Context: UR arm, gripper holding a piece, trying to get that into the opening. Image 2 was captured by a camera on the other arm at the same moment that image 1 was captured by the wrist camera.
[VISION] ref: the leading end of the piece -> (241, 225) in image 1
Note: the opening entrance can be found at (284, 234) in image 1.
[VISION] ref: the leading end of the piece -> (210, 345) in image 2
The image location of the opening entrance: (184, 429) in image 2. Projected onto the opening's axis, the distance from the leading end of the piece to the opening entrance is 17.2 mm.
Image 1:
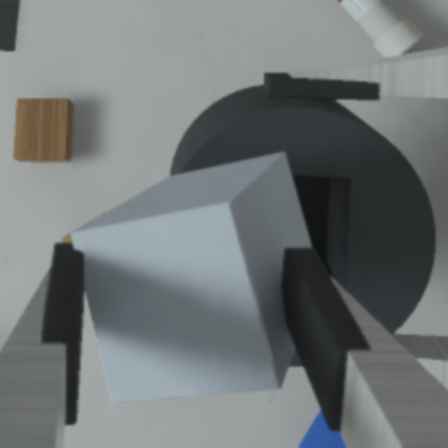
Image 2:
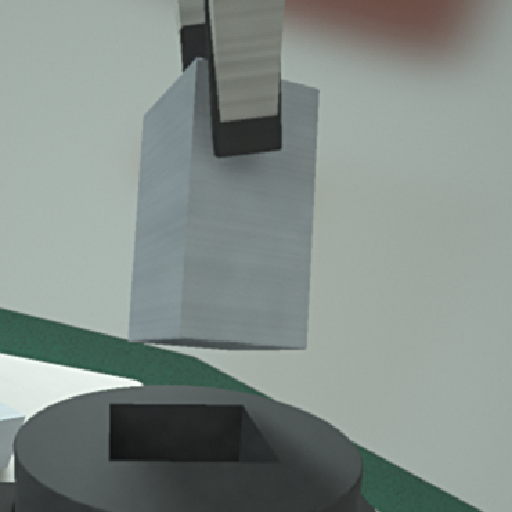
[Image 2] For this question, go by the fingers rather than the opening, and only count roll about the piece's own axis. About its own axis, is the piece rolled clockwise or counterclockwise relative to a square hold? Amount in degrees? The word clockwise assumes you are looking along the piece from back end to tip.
17° counterclockwise
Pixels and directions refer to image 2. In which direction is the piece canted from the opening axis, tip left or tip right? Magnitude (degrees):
1° left
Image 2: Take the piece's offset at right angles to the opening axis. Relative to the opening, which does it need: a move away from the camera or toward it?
toward
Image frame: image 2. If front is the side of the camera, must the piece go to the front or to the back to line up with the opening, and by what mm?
To the front, 14.8 mm.
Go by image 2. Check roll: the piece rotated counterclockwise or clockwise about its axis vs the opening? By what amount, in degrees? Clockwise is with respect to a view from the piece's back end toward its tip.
18° counterclockwise
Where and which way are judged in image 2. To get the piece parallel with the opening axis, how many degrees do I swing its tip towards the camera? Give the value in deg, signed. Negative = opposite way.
-16
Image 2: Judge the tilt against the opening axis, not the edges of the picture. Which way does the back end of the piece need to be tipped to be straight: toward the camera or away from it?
The back end needs to be tipped toward the camera.
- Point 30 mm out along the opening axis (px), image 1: (299, 276)
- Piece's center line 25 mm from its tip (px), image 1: (219, 250)
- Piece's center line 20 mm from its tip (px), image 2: (215, 268)
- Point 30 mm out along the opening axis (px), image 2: (188, 304)
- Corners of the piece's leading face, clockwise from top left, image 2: (129, 341), (180, 338), (304, 350), (233, 351)
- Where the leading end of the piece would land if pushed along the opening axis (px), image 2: (207, 409)
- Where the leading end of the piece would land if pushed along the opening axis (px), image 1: (237, 205)
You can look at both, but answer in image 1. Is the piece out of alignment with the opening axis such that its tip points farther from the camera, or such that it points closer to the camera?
Farther
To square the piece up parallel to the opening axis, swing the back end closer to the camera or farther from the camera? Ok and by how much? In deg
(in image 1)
8° farther
